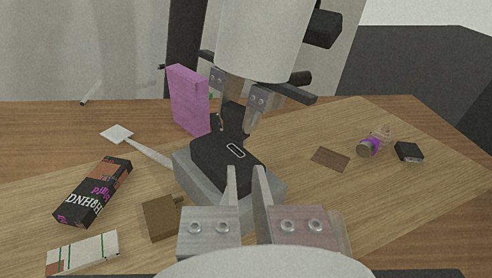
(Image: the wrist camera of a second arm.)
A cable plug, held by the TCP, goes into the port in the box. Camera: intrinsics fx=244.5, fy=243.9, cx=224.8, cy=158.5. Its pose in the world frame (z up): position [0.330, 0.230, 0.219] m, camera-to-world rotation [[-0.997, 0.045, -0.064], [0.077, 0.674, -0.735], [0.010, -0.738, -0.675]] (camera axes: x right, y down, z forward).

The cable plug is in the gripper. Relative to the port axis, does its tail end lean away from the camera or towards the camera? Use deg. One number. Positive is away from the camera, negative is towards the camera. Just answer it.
1

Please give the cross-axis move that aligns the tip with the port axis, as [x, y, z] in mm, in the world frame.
[0.1, 0.1, 0.0]

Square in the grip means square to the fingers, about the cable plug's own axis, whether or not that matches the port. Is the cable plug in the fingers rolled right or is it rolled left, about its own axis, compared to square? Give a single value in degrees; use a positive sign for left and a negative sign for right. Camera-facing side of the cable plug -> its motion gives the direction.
0

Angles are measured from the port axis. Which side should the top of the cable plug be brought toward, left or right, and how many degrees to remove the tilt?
Right, 2°

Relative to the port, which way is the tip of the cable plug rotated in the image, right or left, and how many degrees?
Right, 2 degrees

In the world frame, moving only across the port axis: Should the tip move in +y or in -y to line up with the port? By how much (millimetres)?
+y, 0.1 mm

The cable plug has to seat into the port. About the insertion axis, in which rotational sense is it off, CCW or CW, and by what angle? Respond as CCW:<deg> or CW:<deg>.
CCW:11

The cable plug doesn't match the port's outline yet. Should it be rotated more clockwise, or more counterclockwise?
It should be rotated more clockwise.

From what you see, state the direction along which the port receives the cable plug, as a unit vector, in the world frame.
[0.00, 0.00, -1.00]
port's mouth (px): x=235, y=150
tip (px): x=236, y=141
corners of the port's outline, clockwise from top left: x=227, y=145, x=231, y=143, x=245, y=154, x=240, y=157
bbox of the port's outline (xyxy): [227, 143, 245, 157]
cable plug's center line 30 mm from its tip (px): x=236, y=114
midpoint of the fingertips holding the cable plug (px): x=236, y=125
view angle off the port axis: 50 degrees
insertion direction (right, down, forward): [-0.01, 0.74, 0.67]
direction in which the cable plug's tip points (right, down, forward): [0.03, 0.75, 0.66]
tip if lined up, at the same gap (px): x=236, y=141
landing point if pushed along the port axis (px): x=235, y=150
